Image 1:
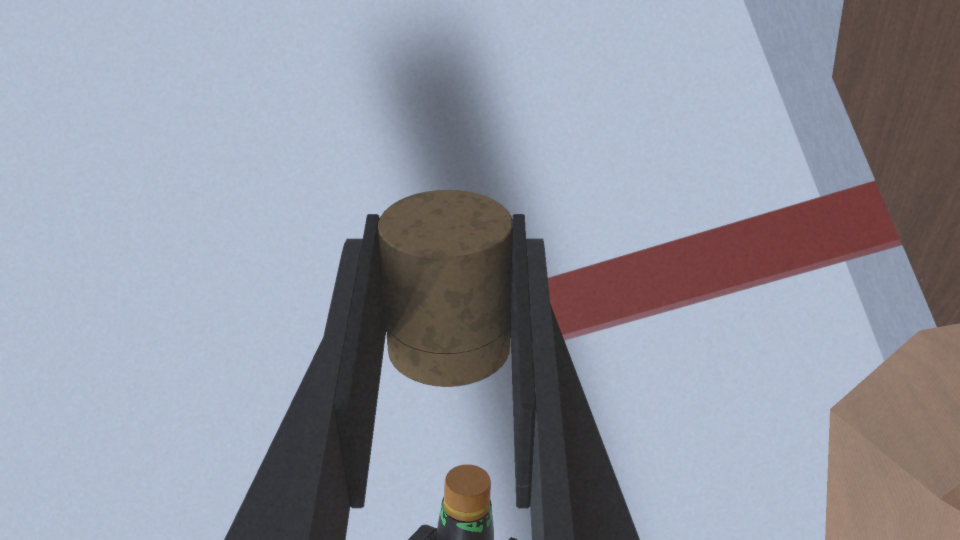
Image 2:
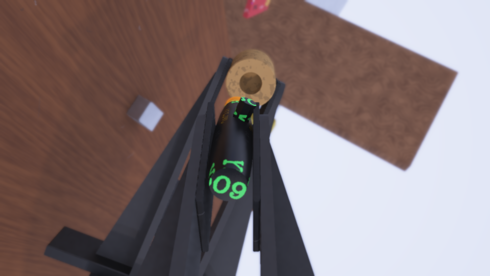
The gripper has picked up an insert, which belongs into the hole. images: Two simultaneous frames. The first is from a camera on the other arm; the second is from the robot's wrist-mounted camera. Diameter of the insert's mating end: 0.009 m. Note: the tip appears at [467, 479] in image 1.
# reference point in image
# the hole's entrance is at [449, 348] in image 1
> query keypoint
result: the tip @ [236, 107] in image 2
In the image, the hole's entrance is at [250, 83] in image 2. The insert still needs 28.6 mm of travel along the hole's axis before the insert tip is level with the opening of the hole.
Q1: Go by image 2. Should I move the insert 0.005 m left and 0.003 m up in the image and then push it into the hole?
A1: Not yet. That move goes the wrong way. Tilt the insert's tail end 4 deg up in the image, pivoting on its tip. Shift the insert 0.005 m right and 0.003 m up in the image. Then push it straight in.
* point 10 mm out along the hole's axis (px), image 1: [450, 390]
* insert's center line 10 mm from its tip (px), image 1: [466, 517]
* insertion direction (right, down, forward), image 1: [0.00, -0.83, -0.56]
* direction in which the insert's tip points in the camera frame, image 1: [0.05, -0.86, -0.50]
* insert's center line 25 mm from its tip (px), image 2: [233, 134]
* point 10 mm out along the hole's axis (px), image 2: [250, 88]
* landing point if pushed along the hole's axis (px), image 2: [240, 89]
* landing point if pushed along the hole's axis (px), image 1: [466, 363]

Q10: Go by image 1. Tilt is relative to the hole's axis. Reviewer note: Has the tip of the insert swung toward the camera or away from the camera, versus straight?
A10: The tip has swung 4° away from the camera.

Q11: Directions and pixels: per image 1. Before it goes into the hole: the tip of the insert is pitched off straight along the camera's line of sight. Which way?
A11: Away from the lens

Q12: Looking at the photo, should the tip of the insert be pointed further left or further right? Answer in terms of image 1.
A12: It should be pointed further left.

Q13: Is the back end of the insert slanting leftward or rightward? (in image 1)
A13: It slants leftward.
